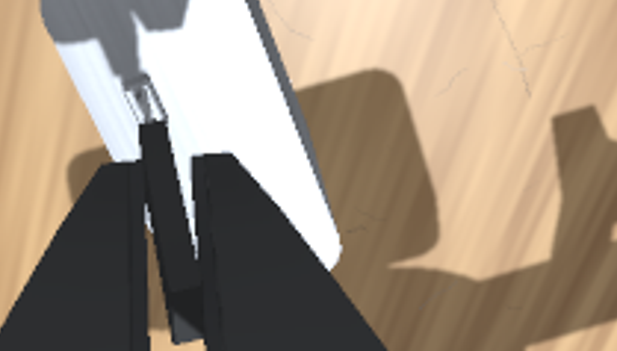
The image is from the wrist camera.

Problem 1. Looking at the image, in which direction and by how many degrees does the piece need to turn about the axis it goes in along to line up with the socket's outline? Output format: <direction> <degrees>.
counterclockwise 17
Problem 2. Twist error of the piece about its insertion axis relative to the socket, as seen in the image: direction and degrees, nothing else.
clockwise 17°
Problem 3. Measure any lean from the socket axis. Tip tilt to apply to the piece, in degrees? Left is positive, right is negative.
-5°
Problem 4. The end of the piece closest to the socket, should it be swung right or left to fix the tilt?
It should be swung right.
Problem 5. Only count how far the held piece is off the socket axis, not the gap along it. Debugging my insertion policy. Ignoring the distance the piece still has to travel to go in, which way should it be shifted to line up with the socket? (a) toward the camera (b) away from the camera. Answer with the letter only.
b
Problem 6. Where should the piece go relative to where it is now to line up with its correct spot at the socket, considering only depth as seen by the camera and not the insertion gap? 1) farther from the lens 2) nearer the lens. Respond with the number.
1
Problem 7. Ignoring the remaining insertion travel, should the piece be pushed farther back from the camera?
Yes.
